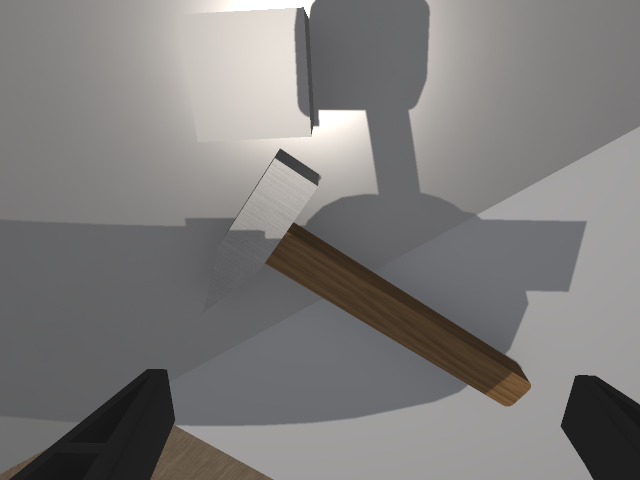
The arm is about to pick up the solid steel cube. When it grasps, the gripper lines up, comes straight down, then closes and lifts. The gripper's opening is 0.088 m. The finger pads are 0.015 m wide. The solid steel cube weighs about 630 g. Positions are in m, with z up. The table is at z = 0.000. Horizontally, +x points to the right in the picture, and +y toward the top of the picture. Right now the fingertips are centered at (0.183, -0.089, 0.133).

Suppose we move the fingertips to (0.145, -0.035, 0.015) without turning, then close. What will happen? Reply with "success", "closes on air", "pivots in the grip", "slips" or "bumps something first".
success

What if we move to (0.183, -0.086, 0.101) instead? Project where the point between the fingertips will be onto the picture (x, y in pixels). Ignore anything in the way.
(358, 310)

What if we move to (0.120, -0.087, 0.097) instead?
(147, 304)

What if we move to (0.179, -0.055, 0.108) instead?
(347, 217)

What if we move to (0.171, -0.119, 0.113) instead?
(316, 427)

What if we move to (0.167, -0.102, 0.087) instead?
(306, 327)

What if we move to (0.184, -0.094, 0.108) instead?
(360, 349)
